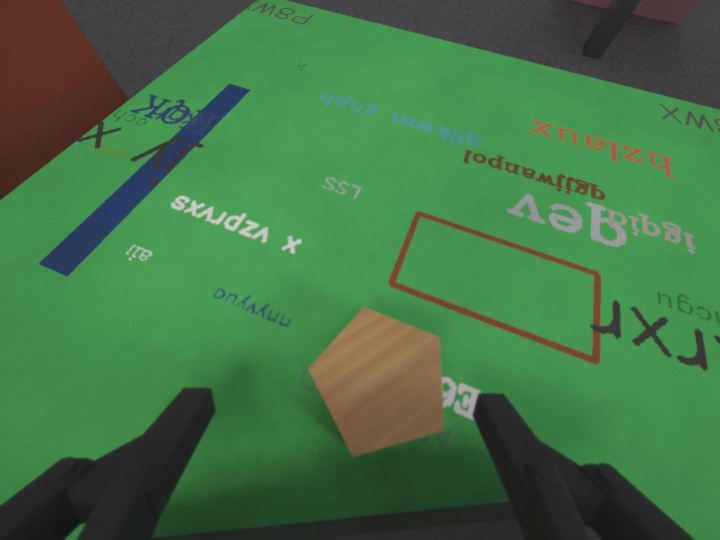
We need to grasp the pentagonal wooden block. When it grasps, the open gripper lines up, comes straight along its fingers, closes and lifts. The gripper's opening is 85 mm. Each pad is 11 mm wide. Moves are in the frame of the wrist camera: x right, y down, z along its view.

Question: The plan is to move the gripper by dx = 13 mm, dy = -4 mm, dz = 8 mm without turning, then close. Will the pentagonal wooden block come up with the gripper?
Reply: Yes

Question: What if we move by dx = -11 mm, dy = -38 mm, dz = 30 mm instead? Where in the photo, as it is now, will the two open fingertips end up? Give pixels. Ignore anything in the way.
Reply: (223, 279) and (422, 286)

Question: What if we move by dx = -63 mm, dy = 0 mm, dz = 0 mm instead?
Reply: (17, 400) and (283, 404)

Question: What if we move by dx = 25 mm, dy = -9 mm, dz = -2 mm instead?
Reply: (289, 374) and (554, 380)

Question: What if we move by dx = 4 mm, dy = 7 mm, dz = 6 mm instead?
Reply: (234, 413) and (478, 417)
